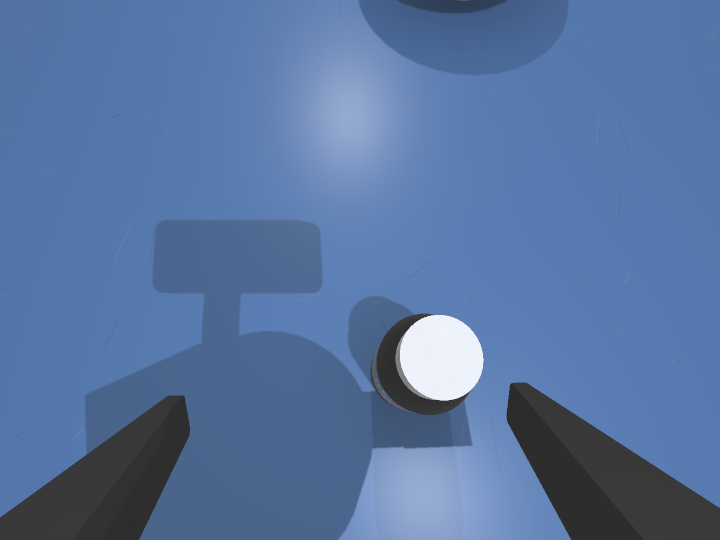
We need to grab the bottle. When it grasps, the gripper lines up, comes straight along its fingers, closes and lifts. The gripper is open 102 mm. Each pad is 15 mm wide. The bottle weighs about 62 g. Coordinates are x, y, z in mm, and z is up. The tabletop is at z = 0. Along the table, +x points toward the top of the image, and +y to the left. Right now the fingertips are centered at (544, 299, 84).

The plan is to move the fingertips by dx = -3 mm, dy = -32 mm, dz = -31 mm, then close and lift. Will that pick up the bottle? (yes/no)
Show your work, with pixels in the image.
Open fingertips: (301, 418) and (558, 408)
Their height above the table: 53 mm
Way in: clear.
The fingers overlap it by 7 mm from their tips.
They meet a corner or a slope.
That's too steep for friction to hold.
Answer: no

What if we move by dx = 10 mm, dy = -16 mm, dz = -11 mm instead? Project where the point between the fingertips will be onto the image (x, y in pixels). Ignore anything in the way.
(395, 375)

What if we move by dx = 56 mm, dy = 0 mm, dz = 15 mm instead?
(351, 226)
